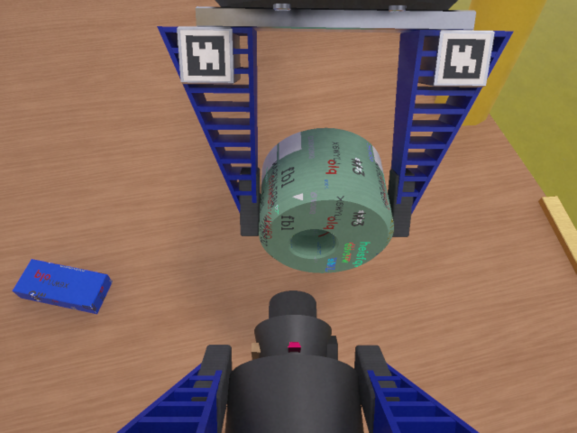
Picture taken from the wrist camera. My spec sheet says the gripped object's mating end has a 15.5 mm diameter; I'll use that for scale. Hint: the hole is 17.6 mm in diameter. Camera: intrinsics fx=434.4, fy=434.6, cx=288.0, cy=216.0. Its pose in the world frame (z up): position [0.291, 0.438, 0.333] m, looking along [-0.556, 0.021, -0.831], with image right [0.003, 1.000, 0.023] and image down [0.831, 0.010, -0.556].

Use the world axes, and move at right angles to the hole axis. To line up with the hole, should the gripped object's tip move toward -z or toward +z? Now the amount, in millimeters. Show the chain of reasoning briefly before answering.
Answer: Move to the right ≈ 7.9 mm, along [-0.01, 1.00, 0.07]
Move away from the viewer ≈ 7.0 mm, along [0.10, 0.07, -0.99]
z: 7.9 × 0.07 + 7.0 × -0.99 = -6.4 mm
So: 6.4 mm -z
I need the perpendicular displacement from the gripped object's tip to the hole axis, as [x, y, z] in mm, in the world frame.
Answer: [0.6, 8.3, -6.4]
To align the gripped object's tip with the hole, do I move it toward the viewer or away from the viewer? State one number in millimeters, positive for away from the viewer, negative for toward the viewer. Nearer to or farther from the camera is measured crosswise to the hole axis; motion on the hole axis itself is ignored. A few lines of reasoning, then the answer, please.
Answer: Tip at (292,301), hole at (313,244)
Gap along the axis ≈ 27.6 mm
Pushed straight in, it lands at (291,234)
Its miss has a component of 11.1 px toward the viewer
Scale that way ≈ 1.59 px/mm
Offset = 11.1 / 1.59 = 7.0 mm
So: +7.0
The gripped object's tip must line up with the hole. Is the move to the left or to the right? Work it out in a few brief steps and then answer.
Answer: Tip at (292,301), hole at (313,244)
Gap along the axis ≈ 27.6 mm
Pushed straight in, it lands at (291,234)
Its miss has a component of 21.1 px to the left
Scale that way ≈ 2.68 px/mm
Offset = 21.1 / 2.68 = 7.9 mm
So: Right
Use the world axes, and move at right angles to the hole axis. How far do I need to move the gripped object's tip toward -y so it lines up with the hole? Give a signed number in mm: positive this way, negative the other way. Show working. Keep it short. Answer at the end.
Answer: Move to the right ≈ 7.9 mm, along [-0.01, 1.00, 0.07]
Move away from the viewer ≈ 7.0 mm, along [0.10, 0.07, -0.99]
y: 7.9 × 1.0 + 7.0 × 0.07 = 8.4 mm
So: -8.4
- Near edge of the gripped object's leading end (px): (291,290)
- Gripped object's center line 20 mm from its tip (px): (293,362)
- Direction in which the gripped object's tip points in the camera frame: [0.00, -0.77, 0.63]
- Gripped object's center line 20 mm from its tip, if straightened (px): (293,362)
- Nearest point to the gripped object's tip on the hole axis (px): (316,311)
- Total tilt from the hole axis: 0°
